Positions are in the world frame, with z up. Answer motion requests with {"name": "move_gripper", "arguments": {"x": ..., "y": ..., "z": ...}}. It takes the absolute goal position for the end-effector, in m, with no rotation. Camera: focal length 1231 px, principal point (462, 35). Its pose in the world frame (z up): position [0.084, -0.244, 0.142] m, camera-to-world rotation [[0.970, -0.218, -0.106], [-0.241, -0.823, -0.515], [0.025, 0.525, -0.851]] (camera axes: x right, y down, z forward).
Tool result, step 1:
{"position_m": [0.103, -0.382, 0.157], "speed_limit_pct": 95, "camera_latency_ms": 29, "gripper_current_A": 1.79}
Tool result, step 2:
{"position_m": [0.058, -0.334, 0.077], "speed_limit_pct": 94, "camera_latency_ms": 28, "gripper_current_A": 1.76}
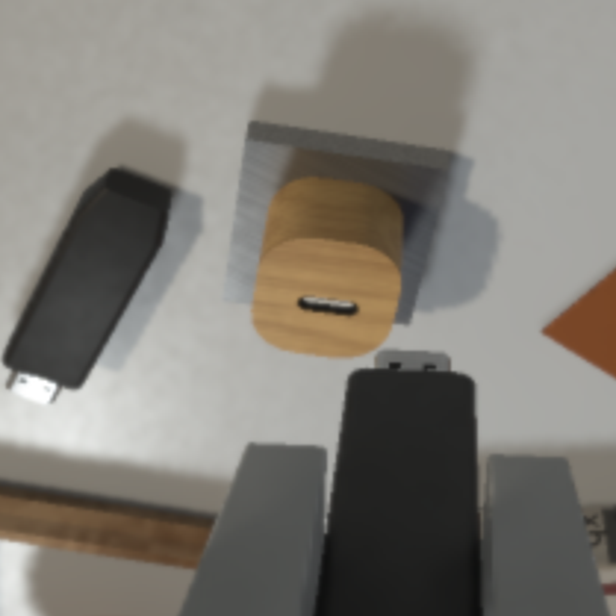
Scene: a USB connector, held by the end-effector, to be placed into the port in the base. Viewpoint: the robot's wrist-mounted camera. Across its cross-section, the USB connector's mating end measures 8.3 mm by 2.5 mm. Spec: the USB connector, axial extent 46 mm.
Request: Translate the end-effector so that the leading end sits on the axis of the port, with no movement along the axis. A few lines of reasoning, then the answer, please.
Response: Now at [0.058, -0.334, 0.077]
Move by [-0.017, -0.017, 0.000]
x: 0.058 - 0.017 = 0.041
y: -0.334 - 0.017 = -0.351
z: 0.077 + 0.000 = 0.077
Answer: {"name": "move_gripper", "arguments": {"x": 0.041, "y": -0.351, "z": 0.077}}
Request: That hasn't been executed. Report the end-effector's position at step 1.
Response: [0.103, -0.382, 0.157]
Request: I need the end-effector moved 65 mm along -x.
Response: {"name": "move_gripper", "arguments": {"x": -0.007, "y": -0.334, "z": 0.077}}
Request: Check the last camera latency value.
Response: 28 ms
